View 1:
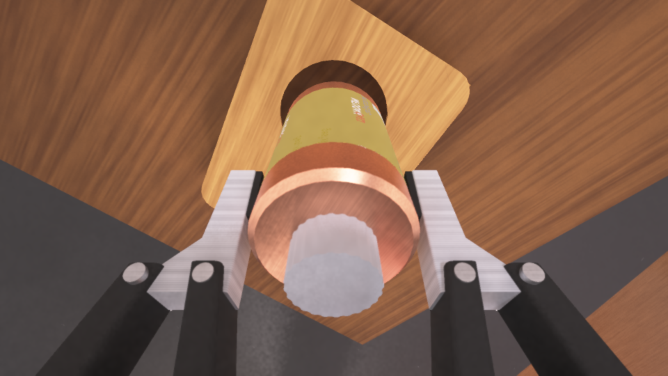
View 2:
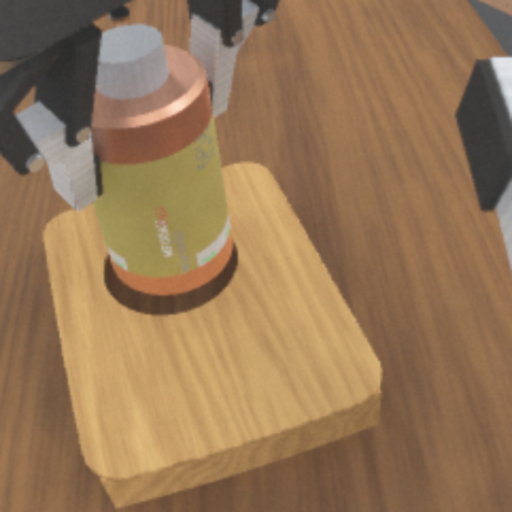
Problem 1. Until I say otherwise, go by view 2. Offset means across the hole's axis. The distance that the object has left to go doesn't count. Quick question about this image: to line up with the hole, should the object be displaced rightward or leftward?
It should be displaced leftward.
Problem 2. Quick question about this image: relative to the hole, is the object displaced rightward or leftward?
It's displaced rightward.
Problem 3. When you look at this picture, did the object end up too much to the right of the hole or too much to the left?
right
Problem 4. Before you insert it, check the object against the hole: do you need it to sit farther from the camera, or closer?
Farther
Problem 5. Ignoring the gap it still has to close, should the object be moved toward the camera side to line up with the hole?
No
